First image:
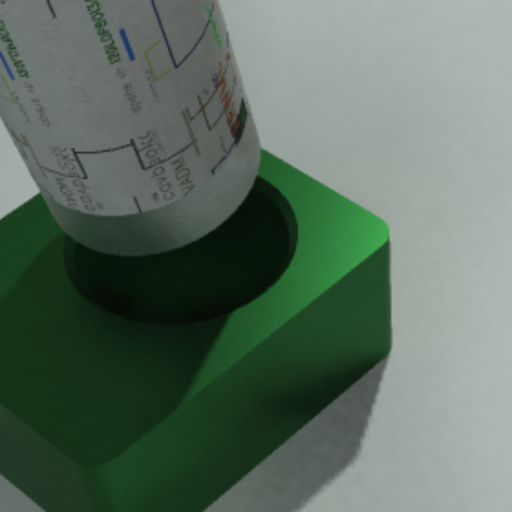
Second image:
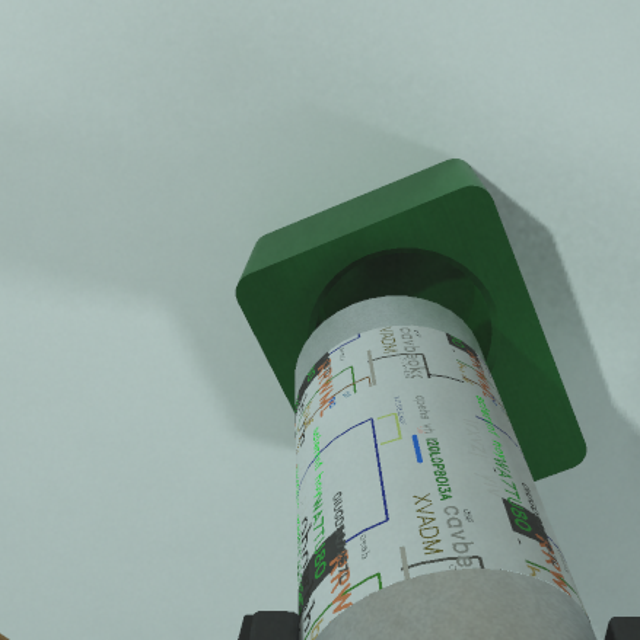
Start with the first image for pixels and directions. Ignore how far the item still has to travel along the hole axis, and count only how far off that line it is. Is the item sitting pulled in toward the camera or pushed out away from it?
Pushed out away from the camera, 4 mm.

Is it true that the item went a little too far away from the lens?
Yes

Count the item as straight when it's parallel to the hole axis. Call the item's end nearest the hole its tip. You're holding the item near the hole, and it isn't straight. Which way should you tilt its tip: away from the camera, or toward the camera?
toward

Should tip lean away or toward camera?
toward

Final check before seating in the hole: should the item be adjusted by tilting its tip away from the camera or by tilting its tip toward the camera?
It should be adjusted by tilting its tip 7.0° toward the camera.

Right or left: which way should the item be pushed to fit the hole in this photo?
It should be pushed to the right.

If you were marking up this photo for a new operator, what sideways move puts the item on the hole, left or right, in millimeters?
Right, 3 mm

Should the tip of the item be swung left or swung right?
It should be swung left.

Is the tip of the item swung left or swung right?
It's swung right.

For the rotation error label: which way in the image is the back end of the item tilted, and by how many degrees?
Left, 8.0°
